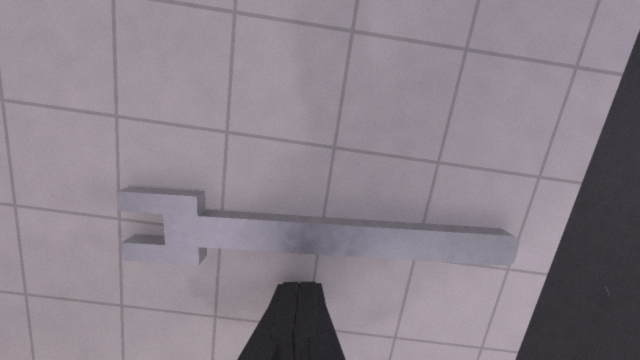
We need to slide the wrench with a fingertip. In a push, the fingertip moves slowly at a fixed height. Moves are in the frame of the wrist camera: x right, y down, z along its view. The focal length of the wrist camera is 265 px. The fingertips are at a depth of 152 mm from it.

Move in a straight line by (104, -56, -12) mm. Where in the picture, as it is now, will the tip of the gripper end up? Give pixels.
(495, 203)

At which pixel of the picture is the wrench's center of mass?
(303, 234)

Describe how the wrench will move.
It slides, and turns counterclockwise by about 15° (seen from above).
